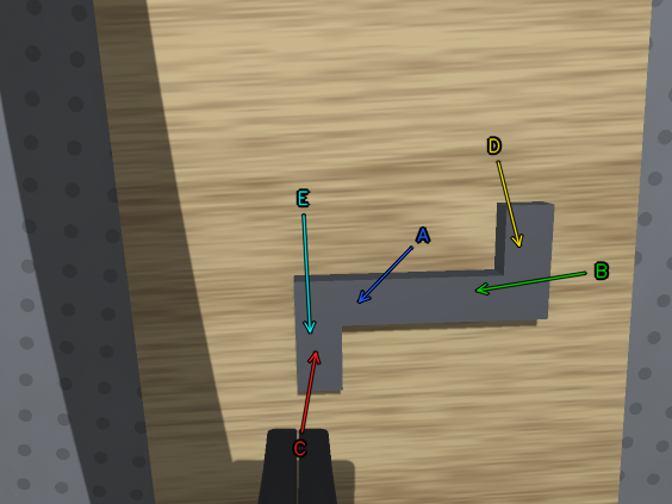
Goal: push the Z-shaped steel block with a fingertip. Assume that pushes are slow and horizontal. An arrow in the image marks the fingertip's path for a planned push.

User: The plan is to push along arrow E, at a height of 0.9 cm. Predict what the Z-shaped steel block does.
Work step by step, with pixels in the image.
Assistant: The push goes from (303, 214) to (310, 331).
In the image, it goes mostly down.
The center of mass is at (419, 297).
The push's line passes left of the center of mass.
Pushing down, left of the center of mass, turns it counterclockwise.
Answer: It slides, and turns counterclockwise by about 20° (seen from above).
